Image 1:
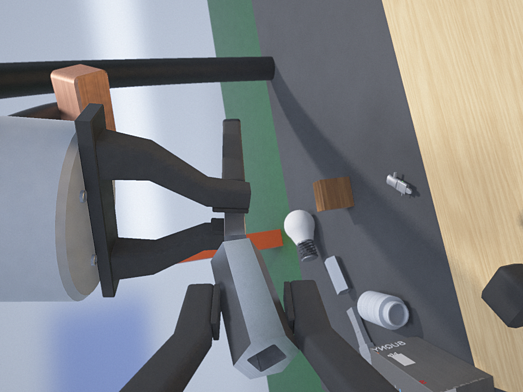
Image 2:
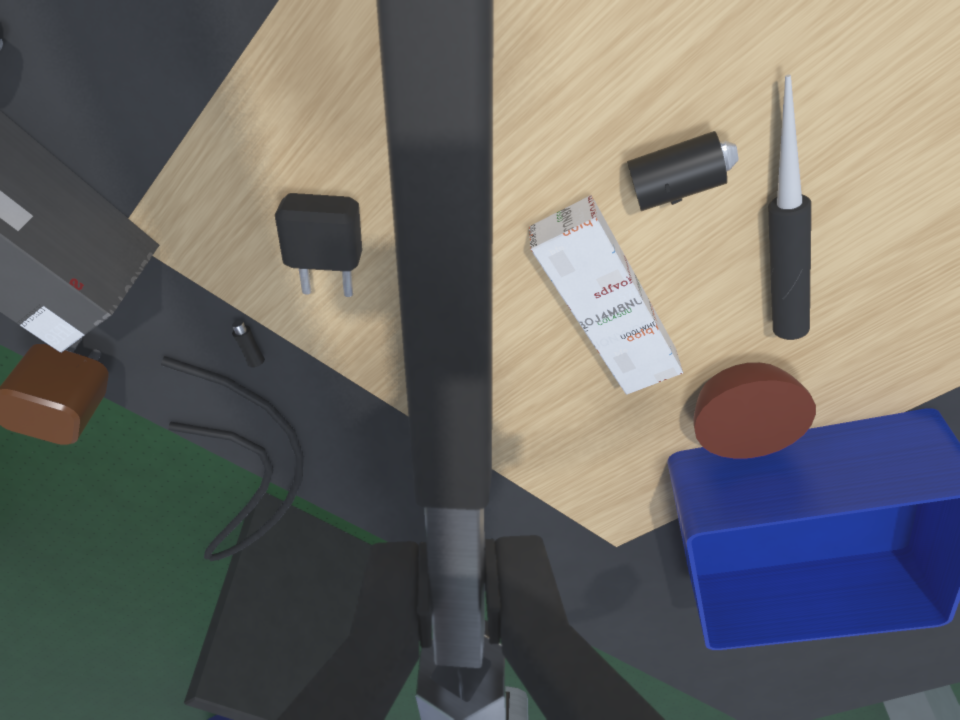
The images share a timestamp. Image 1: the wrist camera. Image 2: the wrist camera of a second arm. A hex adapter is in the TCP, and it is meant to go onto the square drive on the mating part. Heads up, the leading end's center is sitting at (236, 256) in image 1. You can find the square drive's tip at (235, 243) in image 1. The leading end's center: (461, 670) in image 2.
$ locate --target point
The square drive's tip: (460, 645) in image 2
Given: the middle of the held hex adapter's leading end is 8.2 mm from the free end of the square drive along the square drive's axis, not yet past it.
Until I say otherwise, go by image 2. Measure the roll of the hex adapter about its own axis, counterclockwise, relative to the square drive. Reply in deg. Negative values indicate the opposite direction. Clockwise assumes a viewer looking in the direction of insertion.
27

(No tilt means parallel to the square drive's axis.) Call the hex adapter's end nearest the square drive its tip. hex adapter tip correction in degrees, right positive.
2

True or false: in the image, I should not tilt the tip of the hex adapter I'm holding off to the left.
True

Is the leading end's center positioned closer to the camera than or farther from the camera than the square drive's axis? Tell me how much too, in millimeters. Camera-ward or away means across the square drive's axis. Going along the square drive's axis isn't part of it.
0 mm

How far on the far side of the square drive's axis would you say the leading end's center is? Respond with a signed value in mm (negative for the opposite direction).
0

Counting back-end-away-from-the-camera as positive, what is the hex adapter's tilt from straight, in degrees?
10 degrees

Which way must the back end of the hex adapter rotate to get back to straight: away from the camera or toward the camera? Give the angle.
Toward the camera, 10°

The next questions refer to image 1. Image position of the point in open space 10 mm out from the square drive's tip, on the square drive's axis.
(236, 259)

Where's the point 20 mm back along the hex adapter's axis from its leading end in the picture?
(247, 292)

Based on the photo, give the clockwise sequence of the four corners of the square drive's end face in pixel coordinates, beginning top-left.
(223, 235), (246, 234), (246, 251), (225, 252)

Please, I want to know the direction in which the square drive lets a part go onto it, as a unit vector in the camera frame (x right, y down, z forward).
[-0.08, -0.56, 0.83]

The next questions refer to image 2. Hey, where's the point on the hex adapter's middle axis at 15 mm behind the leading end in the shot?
(464, 699)

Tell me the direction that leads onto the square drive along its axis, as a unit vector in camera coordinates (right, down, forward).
[-0.01, -0.86, -0.51]

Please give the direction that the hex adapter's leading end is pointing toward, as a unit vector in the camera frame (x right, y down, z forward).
[-0.03, -0.75, -0.66]

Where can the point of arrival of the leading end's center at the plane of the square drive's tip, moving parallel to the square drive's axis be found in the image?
(460, 645)

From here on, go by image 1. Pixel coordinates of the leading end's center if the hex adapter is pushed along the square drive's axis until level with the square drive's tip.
(235, 243)

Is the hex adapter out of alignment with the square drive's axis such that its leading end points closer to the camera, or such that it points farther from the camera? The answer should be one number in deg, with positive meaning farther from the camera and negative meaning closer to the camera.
1

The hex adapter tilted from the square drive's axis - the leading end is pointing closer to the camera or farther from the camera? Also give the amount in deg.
1° farther
